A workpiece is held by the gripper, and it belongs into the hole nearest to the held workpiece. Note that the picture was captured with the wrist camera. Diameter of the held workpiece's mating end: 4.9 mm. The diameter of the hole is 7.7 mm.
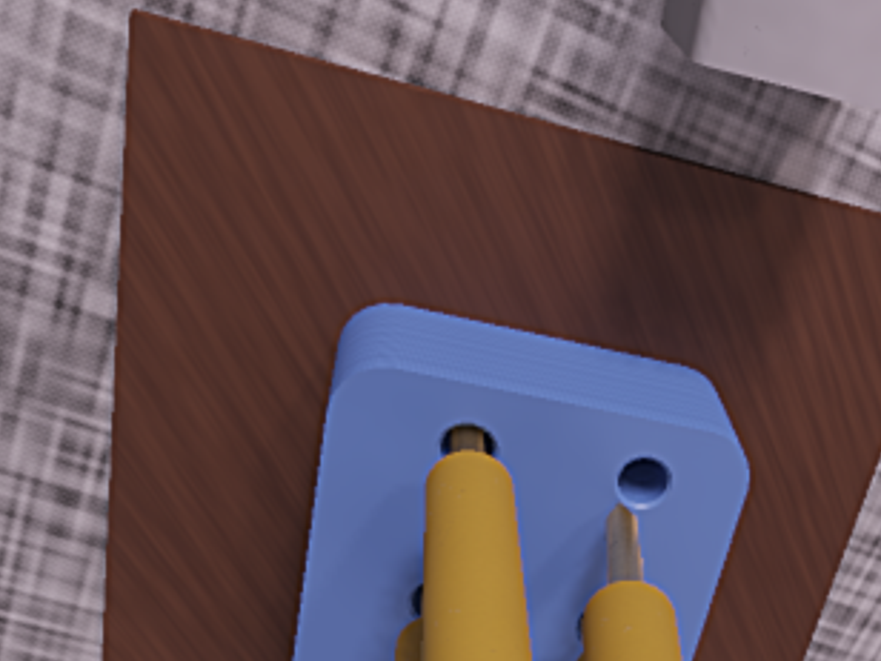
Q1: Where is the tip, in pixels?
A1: (619, 504)
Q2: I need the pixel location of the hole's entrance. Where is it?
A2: (643, 483)
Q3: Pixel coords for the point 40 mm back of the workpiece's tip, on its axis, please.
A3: (630, 631)
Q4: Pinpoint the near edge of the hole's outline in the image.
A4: (637, 461)
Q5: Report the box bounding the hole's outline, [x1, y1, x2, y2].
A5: [618, 460, 668, 505]
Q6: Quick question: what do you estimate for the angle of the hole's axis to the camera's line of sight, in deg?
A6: 27.8°
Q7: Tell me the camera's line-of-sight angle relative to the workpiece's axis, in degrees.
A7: 23.7°
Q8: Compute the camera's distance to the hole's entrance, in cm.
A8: 19.7 cm
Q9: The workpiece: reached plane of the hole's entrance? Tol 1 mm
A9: yes
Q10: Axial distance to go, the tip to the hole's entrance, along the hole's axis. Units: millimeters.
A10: 0 mm
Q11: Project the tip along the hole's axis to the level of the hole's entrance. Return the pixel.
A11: (619, 503)
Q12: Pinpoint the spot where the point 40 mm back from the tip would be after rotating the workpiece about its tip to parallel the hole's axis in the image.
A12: (655, 649)
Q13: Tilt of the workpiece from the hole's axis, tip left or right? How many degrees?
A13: right, 3.6°
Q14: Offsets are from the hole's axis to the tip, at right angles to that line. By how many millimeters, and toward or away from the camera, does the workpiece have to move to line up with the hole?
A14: 2 mm toward the camera.
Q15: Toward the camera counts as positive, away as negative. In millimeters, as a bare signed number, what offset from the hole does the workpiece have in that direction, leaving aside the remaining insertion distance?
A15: -2
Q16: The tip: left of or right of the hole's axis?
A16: left
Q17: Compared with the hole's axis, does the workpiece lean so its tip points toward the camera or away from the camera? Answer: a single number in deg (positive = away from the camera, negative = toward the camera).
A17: 5.1
